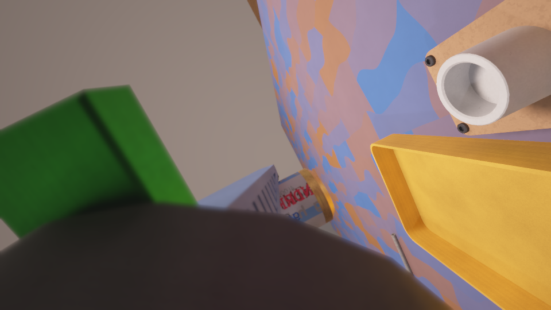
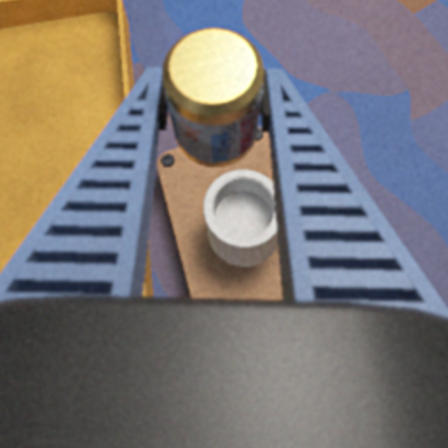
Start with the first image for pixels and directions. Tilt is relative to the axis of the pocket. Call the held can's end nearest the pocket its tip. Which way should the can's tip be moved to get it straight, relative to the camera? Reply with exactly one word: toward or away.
toward
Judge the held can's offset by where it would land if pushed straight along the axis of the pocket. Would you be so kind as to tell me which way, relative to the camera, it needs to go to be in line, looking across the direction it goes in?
Away from the camera
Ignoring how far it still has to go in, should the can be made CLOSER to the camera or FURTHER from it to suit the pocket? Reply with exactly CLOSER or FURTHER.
FURTHER
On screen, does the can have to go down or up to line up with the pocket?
Up
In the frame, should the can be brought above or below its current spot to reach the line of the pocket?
Above
